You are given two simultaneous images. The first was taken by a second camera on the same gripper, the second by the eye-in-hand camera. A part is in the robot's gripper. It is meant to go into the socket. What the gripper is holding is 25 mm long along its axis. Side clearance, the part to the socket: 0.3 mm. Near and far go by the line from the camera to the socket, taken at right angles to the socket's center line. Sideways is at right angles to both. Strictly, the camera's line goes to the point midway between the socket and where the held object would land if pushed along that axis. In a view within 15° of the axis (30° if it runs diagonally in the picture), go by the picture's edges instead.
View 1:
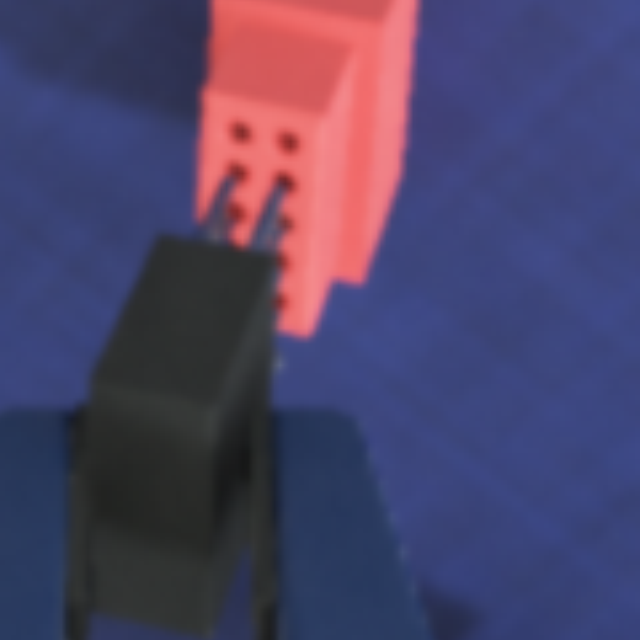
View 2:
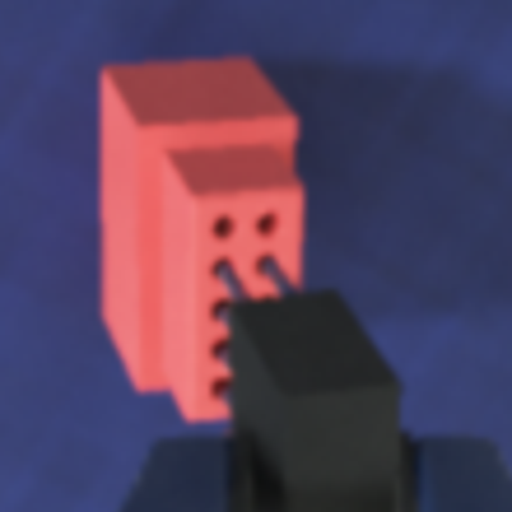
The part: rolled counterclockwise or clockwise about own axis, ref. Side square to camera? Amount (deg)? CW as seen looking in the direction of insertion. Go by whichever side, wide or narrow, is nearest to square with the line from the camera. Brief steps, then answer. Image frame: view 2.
Across its tip, its midline runs from (220, 356) to (280, 348)
Square to the camera, that would run from (223, 368) to (277, 337)
So it's rolled about 26° clockwise
=> clockwise, 26°
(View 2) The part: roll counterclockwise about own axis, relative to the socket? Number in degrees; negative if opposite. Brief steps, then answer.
Across its tip, its midline runs from (220, 356) to (280, 348)
Matched to the socket, that would run from (220, 355) to (280, 349)
So it's rolled about 2° counterclockwise
=> 2
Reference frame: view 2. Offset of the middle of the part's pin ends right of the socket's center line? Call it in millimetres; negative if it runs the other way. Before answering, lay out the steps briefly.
Tip at (250, 352), socket at (245, 308)
Gap along the axis ≈ 6.5 mm
Pushed straight in, it lands at (229, 316)
Its miss has a component of 17.8 px left
Scale that way ≈ 12.6 px/mm
Offset = 17.8 / 12.6 = 1.4 mm
=> -1.4
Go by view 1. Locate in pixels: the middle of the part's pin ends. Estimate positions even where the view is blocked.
(251, 270)
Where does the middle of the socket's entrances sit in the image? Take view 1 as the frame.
(255, 219)
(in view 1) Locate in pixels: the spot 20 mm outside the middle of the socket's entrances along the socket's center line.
(180, 397)
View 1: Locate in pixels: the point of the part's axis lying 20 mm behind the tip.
(172, 461)
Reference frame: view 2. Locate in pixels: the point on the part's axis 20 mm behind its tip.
(322, 478)
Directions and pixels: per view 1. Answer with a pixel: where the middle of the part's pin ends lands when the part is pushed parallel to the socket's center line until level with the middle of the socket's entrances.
(273, 215)
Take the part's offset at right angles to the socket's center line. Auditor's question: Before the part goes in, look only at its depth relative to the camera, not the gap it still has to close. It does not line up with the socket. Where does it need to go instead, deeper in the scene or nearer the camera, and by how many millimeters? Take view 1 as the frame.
Deeper in the scene, 0.9 mm
